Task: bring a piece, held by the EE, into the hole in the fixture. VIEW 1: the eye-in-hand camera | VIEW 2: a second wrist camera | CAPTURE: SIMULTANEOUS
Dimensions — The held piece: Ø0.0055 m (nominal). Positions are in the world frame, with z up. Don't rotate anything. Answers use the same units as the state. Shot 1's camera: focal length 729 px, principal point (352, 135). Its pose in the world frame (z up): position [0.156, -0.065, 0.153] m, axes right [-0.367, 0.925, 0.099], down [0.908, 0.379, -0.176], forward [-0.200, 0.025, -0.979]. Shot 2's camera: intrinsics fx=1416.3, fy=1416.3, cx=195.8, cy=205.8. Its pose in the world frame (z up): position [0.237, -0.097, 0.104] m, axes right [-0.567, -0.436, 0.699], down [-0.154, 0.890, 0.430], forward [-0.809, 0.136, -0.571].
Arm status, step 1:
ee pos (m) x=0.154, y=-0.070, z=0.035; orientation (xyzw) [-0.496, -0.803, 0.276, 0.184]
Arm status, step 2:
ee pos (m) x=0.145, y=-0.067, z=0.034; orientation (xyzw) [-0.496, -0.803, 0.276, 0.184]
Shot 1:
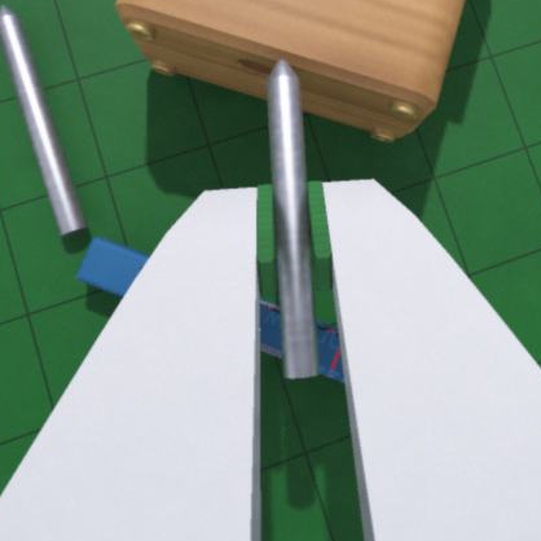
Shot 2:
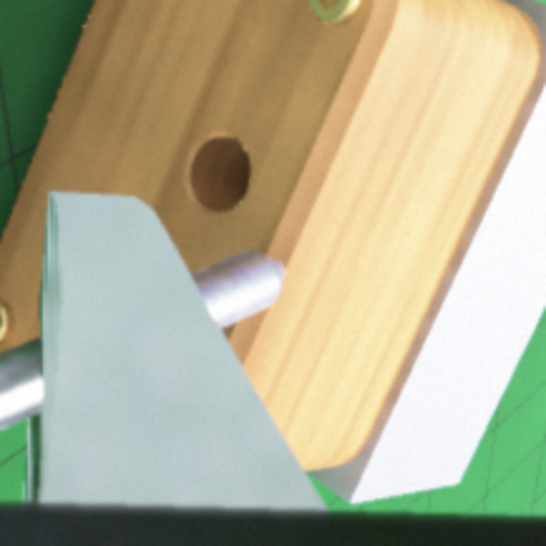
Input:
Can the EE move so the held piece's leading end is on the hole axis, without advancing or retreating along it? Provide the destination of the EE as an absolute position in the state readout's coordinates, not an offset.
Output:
x=0.145, y=-0.072, z=0.023
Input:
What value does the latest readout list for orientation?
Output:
[-0.496, -0.803, 0.276, 0.184]
